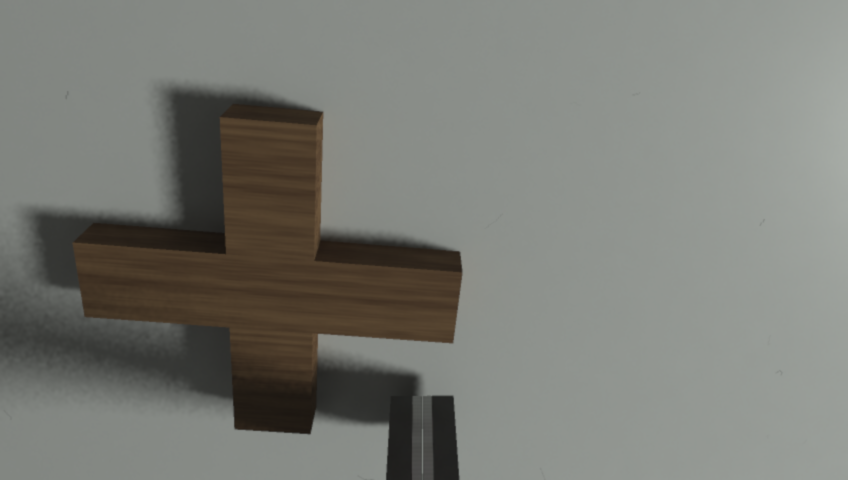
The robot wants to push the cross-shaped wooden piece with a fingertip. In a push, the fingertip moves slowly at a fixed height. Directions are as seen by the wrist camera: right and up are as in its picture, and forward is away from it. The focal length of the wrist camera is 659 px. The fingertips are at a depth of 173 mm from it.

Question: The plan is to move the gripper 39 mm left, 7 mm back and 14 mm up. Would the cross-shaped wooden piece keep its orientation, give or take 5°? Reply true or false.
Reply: false

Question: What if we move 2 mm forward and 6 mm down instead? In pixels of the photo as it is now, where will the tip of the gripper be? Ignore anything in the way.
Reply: (422, 439)
